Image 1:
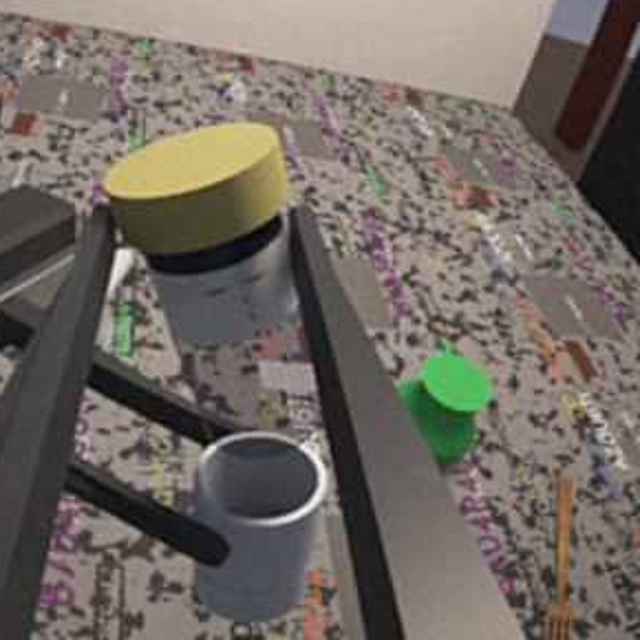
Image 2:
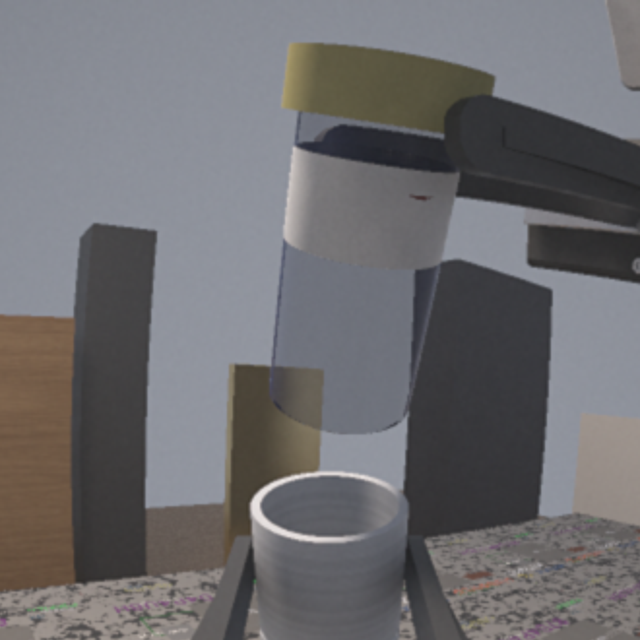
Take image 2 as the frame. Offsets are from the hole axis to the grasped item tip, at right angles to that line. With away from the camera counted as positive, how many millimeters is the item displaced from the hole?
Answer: 1.3 mm

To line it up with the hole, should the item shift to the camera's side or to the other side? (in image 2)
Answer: the camera's side

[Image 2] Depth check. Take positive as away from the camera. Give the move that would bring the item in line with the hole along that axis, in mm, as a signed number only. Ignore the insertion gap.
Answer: -1.3

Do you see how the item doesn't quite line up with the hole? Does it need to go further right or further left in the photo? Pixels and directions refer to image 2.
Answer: It needs to go further left.

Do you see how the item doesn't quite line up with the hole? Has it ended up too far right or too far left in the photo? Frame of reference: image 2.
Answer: It's ended up too far right.

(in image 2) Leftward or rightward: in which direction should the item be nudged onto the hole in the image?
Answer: Leftward

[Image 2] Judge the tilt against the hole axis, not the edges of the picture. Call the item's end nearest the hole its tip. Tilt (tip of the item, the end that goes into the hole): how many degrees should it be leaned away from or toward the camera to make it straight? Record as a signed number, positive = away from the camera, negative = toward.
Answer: -14°

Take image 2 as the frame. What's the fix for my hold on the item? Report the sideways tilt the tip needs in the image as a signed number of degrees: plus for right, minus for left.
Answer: 7°

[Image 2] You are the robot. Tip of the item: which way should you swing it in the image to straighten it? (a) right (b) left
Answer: a

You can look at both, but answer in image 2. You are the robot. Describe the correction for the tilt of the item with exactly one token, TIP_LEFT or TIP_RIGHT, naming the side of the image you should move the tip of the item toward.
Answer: TIP_RIGHT
